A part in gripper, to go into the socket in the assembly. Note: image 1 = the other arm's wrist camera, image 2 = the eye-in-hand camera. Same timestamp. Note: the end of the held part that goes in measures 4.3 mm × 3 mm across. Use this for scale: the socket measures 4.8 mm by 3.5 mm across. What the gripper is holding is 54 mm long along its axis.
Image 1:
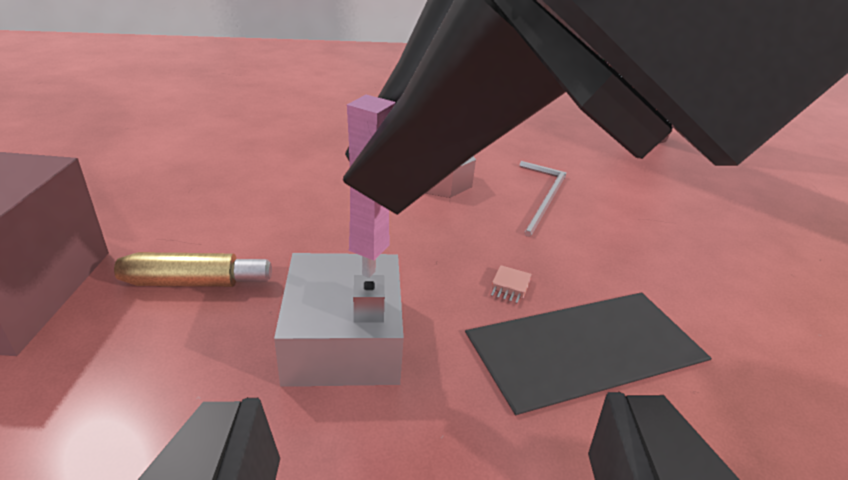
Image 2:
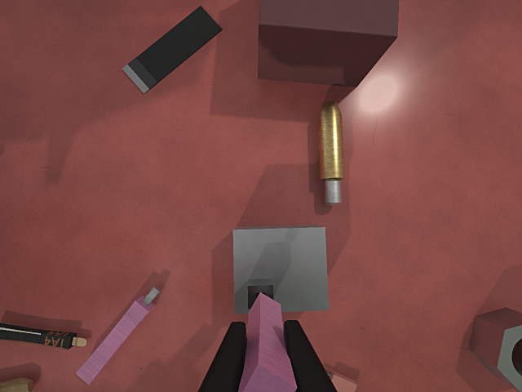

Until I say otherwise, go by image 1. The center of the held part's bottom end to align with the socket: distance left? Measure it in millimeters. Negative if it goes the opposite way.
-0.2
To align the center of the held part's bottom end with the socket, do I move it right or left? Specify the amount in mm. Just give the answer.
0.2 mm right
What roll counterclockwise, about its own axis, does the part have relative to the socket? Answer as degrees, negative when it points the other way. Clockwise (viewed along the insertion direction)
-32
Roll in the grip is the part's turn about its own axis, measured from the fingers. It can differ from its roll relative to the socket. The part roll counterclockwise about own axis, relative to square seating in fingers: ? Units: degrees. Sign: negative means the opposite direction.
-32
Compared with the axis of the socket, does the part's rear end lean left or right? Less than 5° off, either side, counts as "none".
none
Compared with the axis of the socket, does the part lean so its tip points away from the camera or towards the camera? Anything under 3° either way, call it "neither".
neither
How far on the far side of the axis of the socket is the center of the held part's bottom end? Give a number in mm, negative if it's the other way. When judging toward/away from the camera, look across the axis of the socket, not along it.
1.4
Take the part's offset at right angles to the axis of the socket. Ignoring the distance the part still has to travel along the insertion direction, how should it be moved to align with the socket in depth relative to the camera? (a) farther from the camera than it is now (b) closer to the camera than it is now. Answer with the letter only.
b
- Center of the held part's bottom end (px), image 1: (368, 273)
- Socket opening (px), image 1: (369, 285)
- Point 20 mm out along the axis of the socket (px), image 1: (370, 231)
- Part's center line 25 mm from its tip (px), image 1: (369, 204)
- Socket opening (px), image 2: (260, 297)
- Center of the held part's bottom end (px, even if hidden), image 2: (264, 299)
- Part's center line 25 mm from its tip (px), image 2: (265, 327)
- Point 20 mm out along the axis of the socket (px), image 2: (261, 316)
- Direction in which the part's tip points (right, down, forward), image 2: [0.00, 0.07, 1.00]
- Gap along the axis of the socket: 3.8 mm
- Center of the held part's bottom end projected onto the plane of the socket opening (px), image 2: (264, 296)
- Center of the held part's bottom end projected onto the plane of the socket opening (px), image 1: (368, 282)
